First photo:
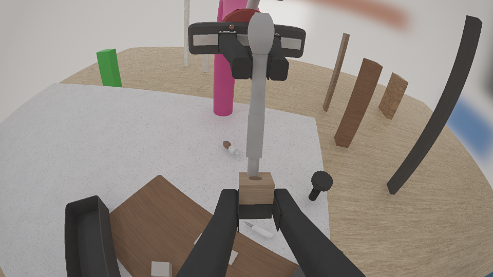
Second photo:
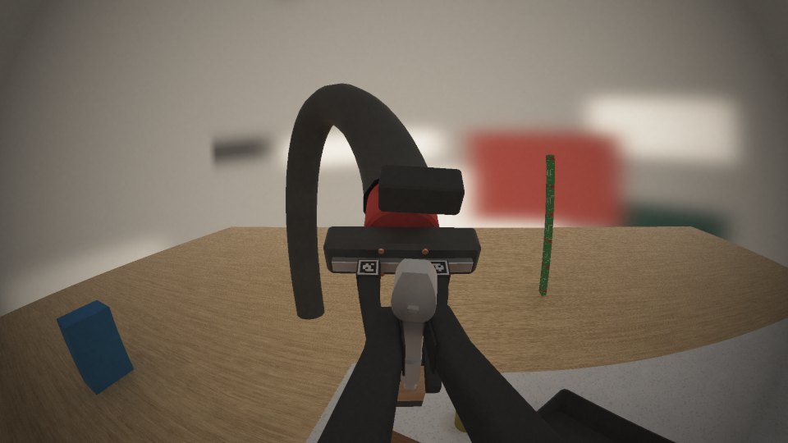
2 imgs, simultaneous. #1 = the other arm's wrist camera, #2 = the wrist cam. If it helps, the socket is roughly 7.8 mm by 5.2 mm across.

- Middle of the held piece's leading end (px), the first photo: [252, 174]
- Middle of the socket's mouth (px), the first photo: [255, 177]
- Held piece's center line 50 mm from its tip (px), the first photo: [258, 89]
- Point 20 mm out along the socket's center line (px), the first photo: [257, 144]
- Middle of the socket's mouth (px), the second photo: [406, 379]
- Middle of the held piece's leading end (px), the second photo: [409, 386]
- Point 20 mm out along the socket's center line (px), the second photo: [408, 363]
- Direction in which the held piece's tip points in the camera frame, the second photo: [0.02, 0.80, 0.60]
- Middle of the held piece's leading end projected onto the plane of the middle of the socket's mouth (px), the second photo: [409, 386]
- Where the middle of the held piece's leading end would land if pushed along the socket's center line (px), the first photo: [252, 174]

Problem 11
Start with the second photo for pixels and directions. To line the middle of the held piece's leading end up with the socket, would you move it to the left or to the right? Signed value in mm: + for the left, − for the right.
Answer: 2

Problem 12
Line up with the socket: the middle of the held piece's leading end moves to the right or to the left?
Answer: Left

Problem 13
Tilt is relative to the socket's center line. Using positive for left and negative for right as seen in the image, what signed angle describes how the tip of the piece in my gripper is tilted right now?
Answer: -2°

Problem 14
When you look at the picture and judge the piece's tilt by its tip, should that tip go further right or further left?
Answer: The tip should go further left.

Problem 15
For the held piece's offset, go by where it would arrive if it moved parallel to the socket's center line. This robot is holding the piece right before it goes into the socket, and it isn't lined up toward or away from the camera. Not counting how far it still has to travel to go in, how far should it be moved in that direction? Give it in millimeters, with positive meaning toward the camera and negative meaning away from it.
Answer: -4 mm

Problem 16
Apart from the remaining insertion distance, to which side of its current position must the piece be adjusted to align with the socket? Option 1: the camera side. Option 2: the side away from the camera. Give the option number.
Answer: 2

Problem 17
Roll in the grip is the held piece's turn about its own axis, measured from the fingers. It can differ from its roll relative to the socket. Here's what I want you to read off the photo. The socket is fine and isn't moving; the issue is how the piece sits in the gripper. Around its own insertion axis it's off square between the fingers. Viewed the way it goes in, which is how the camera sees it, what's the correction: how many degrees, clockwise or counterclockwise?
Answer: 9 degrees counterclockwise

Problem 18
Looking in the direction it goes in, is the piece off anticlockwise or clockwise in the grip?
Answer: clockwise

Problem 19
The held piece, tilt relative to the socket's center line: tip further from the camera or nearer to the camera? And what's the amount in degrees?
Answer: Further, 1 degree
